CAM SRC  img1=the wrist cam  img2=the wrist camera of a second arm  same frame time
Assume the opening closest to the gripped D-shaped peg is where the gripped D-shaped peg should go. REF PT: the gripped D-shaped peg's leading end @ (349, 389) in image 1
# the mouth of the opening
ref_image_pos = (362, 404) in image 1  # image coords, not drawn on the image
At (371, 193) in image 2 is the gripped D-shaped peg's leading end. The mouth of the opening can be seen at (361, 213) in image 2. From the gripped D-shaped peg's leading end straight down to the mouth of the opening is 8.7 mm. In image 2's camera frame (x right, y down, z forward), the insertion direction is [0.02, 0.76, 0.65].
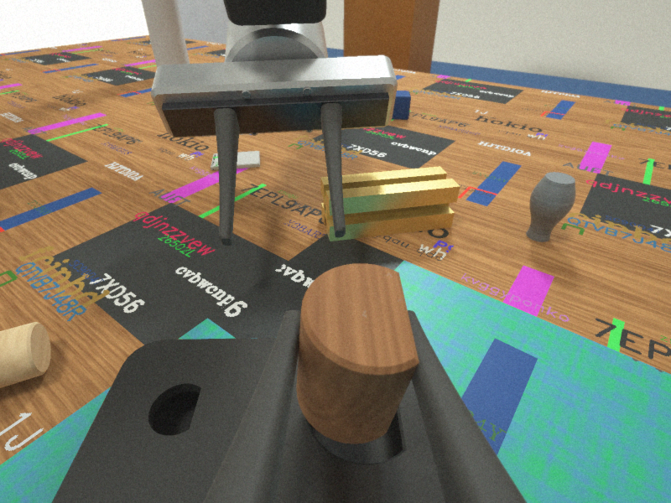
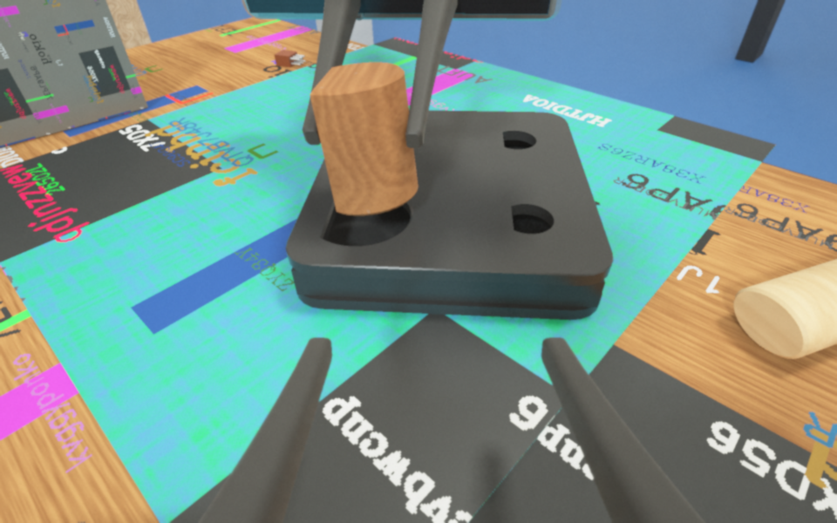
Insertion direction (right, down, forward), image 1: [0.00, 0.80, 0.60]
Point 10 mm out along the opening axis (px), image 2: (358, 190)
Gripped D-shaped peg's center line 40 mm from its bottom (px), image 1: (369, 312)

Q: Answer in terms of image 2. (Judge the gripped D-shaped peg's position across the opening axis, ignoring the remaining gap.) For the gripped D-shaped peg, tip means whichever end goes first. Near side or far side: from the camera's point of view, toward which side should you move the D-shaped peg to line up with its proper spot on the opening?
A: Far side

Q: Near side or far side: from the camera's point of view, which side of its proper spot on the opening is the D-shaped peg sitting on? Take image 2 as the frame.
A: Near side

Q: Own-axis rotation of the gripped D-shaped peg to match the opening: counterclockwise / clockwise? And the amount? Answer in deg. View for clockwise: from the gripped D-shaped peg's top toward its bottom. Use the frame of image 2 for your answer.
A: Clockwise, 1°

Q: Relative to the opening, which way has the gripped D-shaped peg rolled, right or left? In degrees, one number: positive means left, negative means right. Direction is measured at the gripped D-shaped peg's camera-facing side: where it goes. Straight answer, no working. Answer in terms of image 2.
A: -1

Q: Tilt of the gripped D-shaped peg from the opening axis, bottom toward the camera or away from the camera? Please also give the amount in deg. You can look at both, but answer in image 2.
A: Toward, 7°
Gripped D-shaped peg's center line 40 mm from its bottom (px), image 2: (350, 79)
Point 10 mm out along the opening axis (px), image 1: (364, 386)
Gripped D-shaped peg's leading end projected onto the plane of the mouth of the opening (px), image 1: (349, 404)
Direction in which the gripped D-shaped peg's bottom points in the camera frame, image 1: [-0.10, 0.73, 0.68]

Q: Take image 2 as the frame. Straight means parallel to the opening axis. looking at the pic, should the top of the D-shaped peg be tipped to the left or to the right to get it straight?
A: right

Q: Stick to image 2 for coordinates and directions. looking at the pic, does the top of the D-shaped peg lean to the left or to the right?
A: left
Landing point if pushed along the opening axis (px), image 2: (373, 213)

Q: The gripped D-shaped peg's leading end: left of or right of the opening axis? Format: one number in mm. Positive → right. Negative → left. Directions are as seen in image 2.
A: 4

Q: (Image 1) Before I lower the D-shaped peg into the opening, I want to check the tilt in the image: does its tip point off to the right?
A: No

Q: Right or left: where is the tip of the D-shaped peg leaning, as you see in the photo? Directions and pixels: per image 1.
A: left
